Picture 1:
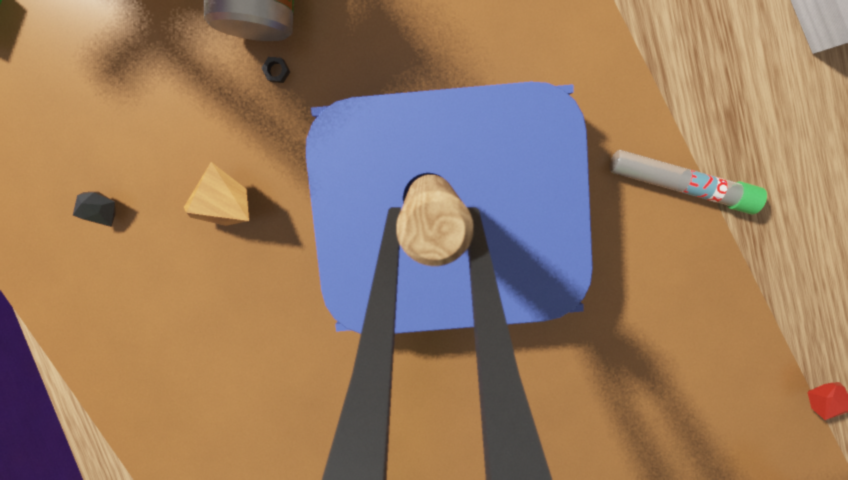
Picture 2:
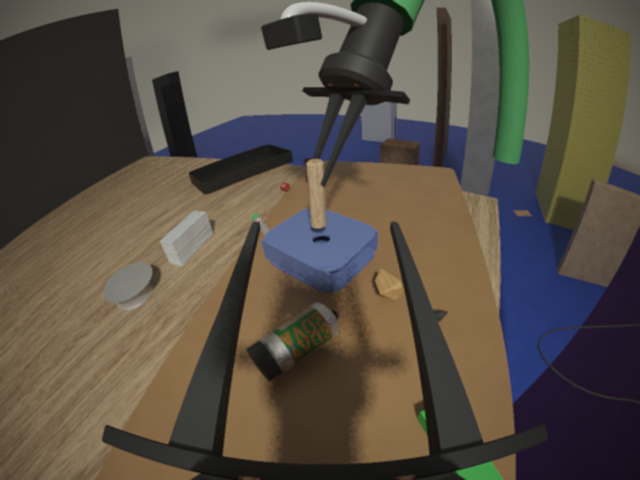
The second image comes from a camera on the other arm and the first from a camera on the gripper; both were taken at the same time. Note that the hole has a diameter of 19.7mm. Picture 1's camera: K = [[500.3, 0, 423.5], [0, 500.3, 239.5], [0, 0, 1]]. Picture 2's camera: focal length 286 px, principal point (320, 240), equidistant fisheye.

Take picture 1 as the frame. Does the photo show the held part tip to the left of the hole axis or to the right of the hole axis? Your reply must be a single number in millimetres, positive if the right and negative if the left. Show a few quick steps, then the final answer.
Tip at (431, 198), hole at (428, 198)
Gap along the axis ≈ 16.8 mm
Pushed straight in, it lands at (430, 196)
Its miss has a component of 2.6 px to the right
Scale that way ≈ 2.6 px/mm
Offset = 2.6 / 2.6 = 1.0 mm
=> +1.0
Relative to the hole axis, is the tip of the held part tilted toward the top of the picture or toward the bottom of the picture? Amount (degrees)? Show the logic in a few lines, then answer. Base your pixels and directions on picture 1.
Tip at (431, 198)
50 mm back along its center line: (433, 217)
If it were straight, that would be at (432, 207)
The difference has a component of 10.1 px toward the bottom of the picture
At about 3.96 px/mm, that's 10.1 / 3.96 = 2.6 mm
Its back end leans asin(2.6 / 50) = 3° that way, so its tip points toward the top of the picture
=> 3 deg up
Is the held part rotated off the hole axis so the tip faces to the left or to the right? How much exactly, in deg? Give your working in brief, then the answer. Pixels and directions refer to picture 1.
Tip at (431, 198)
50 mm back along its center line: (433, 217)
If it were straight, that would be at (432, 207)
The difference has a component of 0.9 px to the right
At about 3.96 px/mm, that's 0.9 / 3.96 = 0.2 mm
Its back end leans asin(0.2 / 50) = 0° that way
=> 0 deg
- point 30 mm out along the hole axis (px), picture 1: (428, 202)
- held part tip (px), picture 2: (318, 225)
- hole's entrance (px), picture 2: (321, 238)
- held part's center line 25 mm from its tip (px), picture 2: (317, 204)
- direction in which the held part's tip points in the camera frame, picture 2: [0.05, 0.84, 0.55]
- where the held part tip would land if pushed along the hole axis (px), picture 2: (320, 238)
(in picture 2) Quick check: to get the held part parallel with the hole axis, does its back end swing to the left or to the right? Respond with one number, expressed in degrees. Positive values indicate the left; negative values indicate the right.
+2
